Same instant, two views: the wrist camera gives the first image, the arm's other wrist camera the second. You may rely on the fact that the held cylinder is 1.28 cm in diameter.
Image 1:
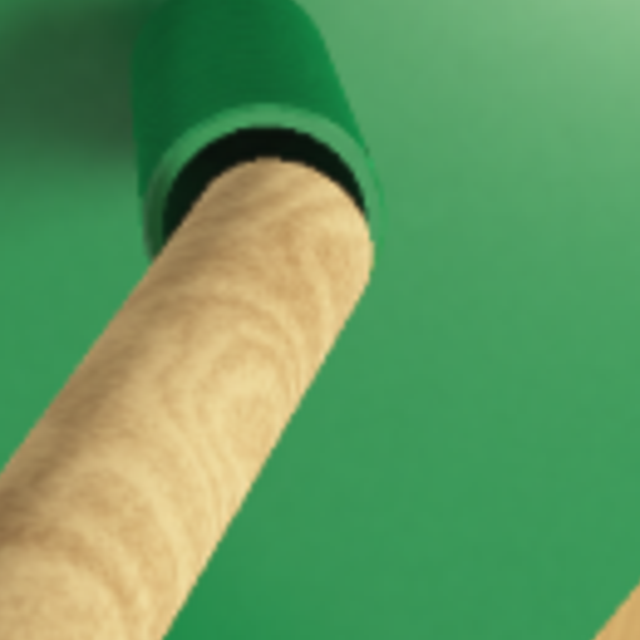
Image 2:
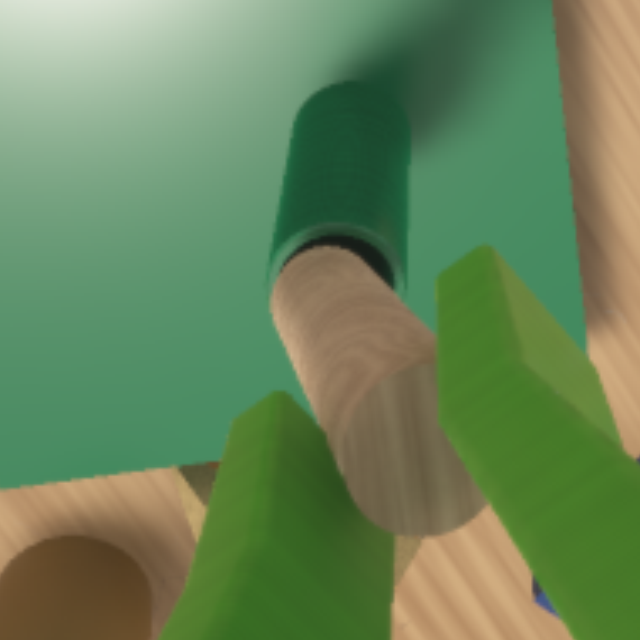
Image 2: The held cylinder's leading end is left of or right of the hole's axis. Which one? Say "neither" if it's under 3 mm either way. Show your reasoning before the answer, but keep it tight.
Tip at [325, 300], hole at [336, 287]
Gap along the axis ≈ 2.7 mm
Pushed straight in, it lands at [326, 289]
Its miss has a component of 9.5 px left
Scale that way ≈ 8.26 px/mm
Offset = 9.5 / 8.26 = 1.2 mm
Final answer: neither

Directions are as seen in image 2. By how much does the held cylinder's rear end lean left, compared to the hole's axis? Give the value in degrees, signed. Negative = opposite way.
-6

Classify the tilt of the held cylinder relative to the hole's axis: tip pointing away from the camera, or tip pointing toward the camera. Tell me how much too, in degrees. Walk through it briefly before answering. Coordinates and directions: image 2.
Tip at [325, 300]
50 mm back along its center line: [376, 376]
If it were straight, that would be at [294, 579]
The difference has a component of 179.8 px toward the camera
At about 9.35 px/mm, that's 179.8 / 9.35 = 19.2 mm
Its rear end leans asin(19.2 / 50) = 23° that way, so its tip points away from the camera
Final answer: Away, 23°

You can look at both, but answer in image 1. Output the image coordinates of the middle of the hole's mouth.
[264, 224]

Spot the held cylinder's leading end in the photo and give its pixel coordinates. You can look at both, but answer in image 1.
[282, 244]

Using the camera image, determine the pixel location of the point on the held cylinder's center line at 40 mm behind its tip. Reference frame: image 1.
[76, 561]

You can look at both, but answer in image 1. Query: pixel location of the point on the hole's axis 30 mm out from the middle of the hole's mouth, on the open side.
[300, 374]

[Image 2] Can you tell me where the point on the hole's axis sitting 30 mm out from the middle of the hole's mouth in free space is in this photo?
[321, 432]

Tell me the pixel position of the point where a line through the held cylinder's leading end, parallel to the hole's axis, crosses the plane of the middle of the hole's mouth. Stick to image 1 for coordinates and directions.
[279, 232]
